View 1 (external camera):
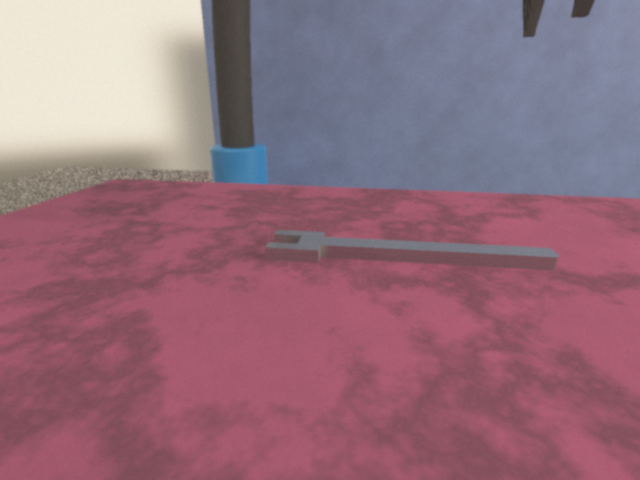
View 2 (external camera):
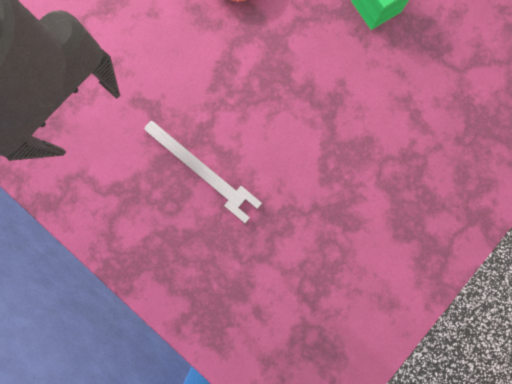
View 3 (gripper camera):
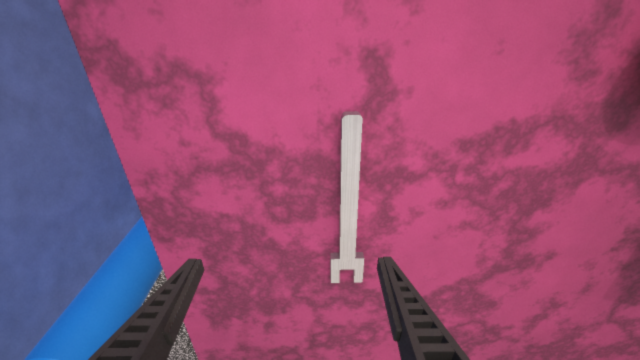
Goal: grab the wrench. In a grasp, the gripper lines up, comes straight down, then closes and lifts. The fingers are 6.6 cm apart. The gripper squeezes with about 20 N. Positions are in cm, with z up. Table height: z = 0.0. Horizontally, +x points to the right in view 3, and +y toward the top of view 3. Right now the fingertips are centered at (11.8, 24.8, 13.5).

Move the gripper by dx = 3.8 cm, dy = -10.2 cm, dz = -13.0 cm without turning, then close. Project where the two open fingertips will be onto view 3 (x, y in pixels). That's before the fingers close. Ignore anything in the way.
(311, 236) and (381, 235)

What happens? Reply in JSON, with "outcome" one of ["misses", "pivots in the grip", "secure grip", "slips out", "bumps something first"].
{"outcome": "secure grip"}
